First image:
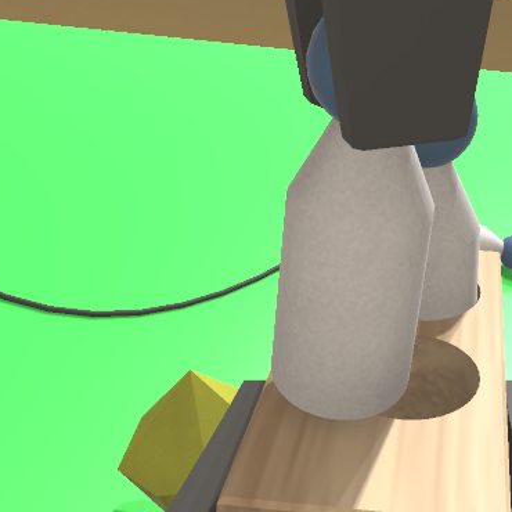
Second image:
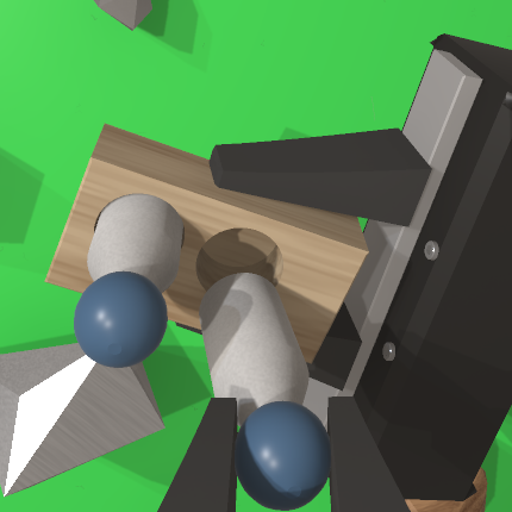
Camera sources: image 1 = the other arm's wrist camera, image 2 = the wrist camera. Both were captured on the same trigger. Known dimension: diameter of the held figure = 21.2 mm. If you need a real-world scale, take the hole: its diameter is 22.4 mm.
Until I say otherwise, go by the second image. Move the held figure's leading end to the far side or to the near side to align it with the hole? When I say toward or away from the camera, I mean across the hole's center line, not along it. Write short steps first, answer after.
The second image: leading end at [239, 308], hole at [239, 266]
The first image: leading end at [340, 370], hole at [408, 373]
Let g be the gap along the axis, d the offset away from the second image's camera, and s the offset to the right in the second image
s ≈ -0.3 mm
In the second image it looks 10.6 mm out along the axis: 0.54 g + 0.84 d = 10.6
In the first image it looks 0.1 mm out along the axis: 0.83 g - 0.18 d - 0.52 s = 0.1
Solving: g = 2.3 mm, d = 11.1 mm
Answer: Near side

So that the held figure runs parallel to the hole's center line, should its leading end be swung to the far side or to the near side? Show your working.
Leading end at [239, 308]
50 mm back along its center line: [281, 450]
If it were straight, that would be at [243, 466]
The difference has a component of 11.5 px to the near side
At about 4.03 px/mm, that's 11.5 / 4.03 = 2.9 mm
Its rear end leans asin(2.9 / 50) = 3° that way, so its leading end points to the far side
Answer: Near side

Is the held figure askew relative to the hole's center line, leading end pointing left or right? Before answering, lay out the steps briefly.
Leading end at [239, 308]
50 mm back along its center line: [281, 450]
If it were straight, that would be at [243, 466]
The difference has a component of 38.2 px right
At about 5.16 px/mm, that's 38.2 / 5.16 = 7.4 mm
Its rear end leans asin(7.4 / 50) = 9° that way, so its leading end points left
Answer: Left
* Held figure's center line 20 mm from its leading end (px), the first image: [353, 258]
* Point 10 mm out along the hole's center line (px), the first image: [410, 315]
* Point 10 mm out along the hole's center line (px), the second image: [240, 289]
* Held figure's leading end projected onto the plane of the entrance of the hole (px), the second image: [239, 303]
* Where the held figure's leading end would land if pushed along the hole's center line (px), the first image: [339, 384]

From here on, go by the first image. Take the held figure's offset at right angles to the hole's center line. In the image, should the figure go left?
No

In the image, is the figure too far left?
Yes
